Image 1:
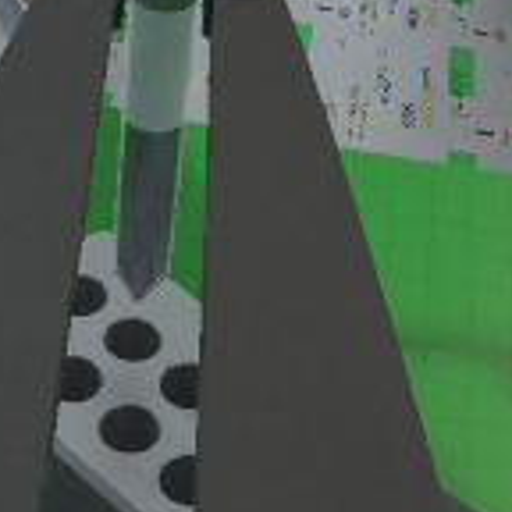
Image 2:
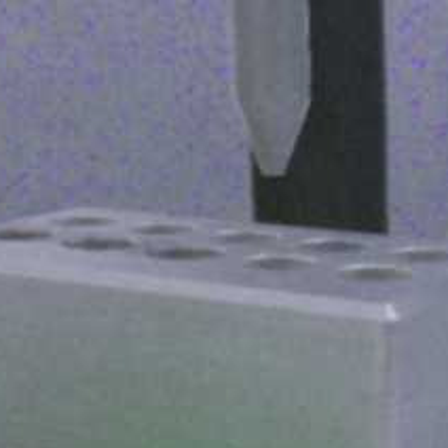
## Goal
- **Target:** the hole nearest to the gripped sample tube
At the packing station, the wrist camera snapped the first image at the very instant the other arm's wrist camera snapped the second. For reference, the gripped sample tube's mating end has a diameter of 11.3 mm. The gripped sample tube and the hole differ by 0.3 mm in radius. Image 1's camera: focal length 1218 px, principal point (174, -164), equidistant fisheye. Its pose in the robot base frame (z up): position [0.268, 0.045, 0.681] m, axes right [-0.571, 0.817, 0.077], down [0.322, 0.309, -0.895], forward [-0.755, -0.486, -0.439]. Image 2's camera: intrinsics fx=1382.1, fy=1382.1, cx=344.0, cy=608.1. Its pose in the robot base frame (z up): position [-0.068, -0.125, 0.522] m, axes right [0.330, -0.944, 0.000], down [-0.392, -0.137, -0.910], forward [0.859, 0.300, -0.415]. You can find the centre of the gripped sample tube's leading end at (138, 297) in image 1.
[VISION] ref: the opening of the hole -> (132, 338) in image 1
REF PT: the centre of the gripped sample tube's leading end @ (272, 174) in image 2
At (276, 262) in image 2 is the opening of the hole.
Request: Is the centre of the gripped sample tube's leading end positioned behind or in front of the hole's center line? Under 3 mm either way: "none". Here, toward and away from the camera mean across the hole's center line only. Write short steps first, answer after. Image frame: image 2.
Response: Image 2: tip at (272, 174), hole at (276, 262)
Image 1: tip at (138, 297), hole at (132, 338)
Let g be the gap along the axis, d the offset away from image 2's camera, and s the offset to the right in image 2
s ≈ -0.2 mm
In image 2 it looks 12.3 mm out along the axis: 0.98 g + 0.18 d = 12.3
In image 1 it looks 8.7 mm out along the axis: 0.65 g - 0.75 d + 0.14 s = 8.7
Solving: g = 12.7 mm, d = -0.7 mm
=> none

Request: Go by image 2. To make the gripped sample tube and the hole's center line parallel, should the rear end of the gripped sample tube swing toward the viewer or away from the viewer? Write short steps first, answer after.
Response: If it were straight, the gripped sample tube would be seen about 83° from end-on
It's seen about 87° from end-on
Its rear end leans 87 - 83 = 4° away from the viewer, so its tip points toward the viewer
=> Toward
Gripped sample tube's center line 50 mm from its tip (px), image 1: (153, 119)
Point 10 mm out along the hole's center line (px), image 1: (135, 307)
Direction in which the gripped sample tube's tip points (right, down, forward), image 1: [-0.07, 0.87, 0.50]
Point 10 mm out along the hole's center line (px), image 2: (275, 192)
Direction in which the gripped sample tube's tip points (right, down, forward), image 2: [0.01, 0.93, 0.36]
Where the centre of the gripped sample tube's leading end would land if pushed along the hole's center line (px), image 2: (274, 262)
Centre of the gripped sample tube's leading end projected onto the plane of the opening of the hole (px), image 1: (134, 336)

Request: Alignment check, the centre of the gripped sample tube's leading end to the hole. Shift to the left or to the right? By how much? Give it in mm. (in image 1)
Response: Left, 0.4 mm
